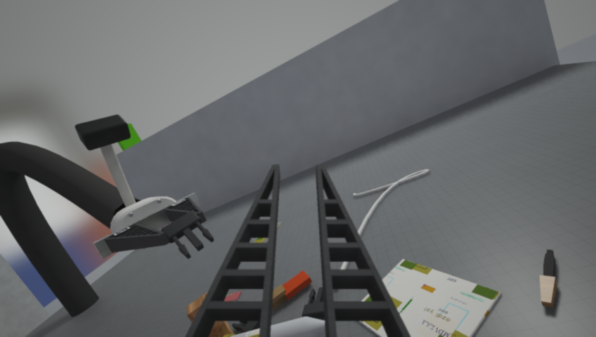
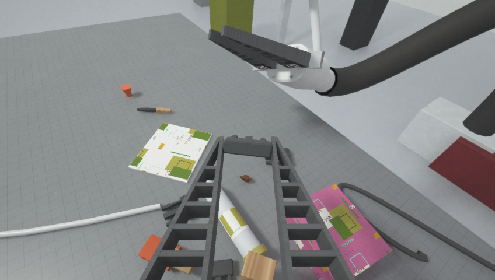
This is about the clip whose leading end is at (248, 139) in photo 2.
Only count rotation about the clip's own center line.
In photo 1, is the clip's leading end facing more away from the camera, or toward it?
Toward

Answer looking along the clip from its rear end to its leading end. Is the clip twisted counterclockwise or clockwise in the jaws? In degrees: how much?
6° clockwise

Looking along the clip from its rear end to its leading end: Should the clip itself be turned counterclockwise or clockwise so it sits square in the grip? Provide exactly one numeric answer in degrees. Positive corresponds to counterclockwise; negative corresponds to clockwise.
+6

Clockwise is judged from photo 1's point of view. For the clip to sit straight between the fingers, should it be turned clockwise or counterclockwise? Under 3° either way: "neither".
Clockwise

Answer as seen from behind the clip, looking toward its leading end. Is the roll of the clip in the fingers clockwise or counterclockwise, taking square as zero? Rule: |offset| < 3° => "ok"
Clockwise
